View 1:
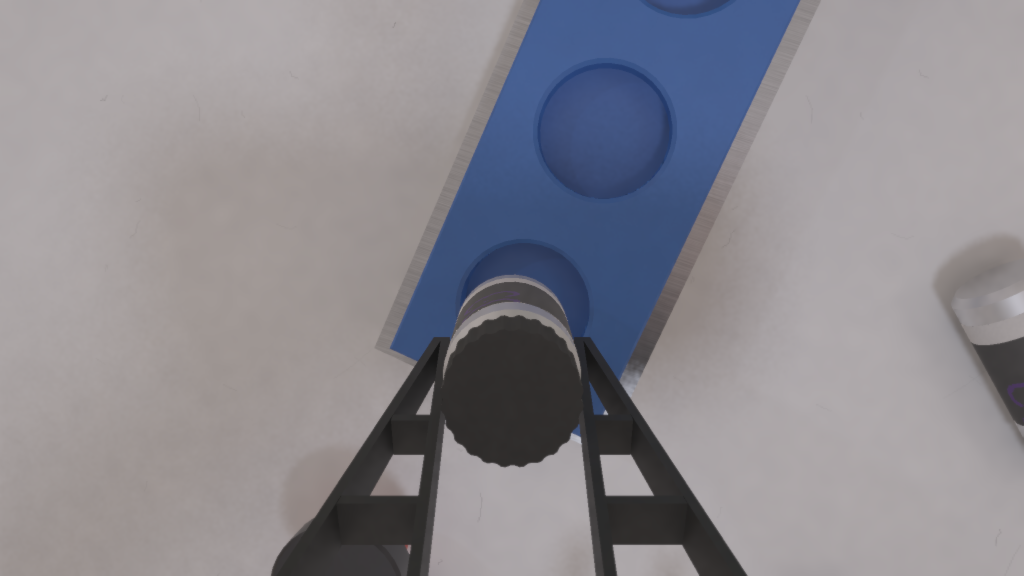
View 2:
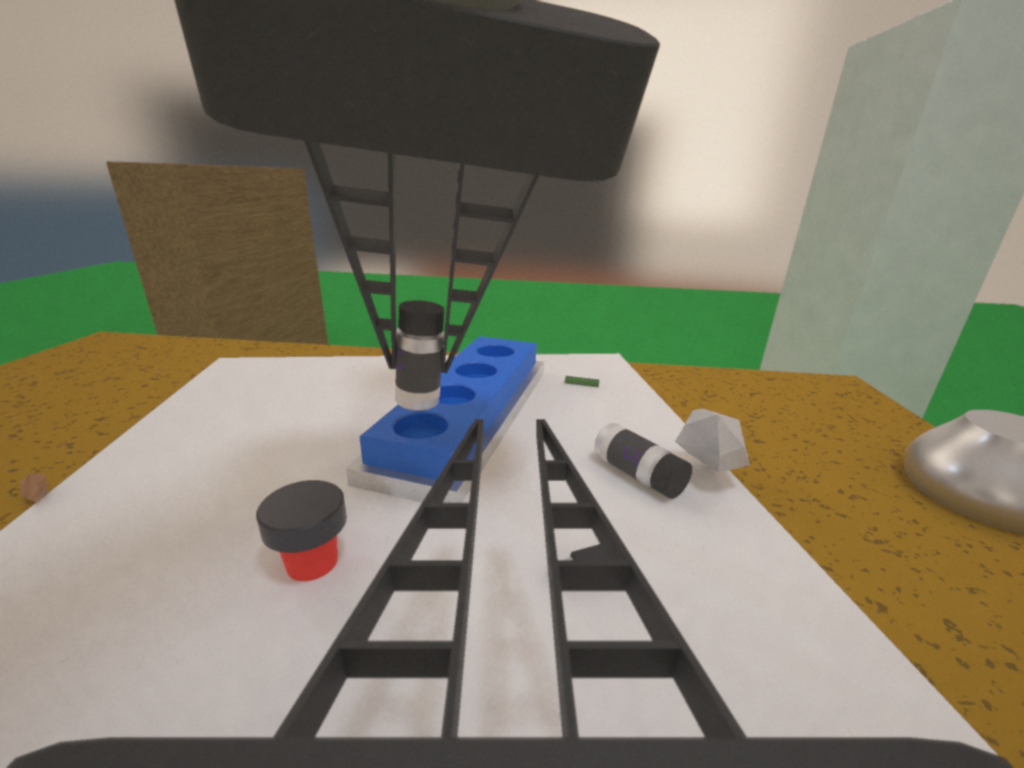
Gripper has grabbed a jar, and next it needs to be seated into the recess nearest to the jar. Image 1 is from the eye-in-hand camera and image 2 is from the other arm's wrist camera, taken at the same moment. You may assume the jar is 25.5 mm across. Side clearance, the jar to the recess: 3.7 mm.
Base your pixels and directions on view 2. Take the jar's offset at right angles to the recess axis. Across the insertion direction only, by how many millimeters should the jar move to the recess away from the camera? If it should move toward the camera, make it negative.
+2.2 mm

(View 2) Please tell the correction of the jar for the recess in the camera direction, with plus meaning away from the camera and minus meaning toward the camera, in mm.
+2.2 mm

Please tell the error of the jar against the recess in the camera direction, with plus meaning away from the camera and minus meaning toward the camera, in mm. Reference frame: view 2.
-2.2 mm

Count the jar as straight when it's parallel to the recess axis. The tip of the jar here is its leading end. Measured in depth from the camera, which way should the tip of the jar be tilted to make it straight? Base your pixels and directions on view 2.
Toward the camera

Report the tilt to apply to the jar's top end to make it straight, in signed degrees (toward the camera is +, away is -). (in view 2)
-4°

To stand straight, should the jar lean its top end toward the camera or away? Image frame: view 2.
away

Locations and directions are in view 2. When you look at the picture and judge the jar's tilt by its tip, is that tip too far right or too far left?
The tip is too far left.

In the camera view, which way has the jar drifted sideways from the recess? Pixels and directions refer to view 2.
To the left

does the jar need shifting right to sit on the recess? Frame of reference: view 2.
yes
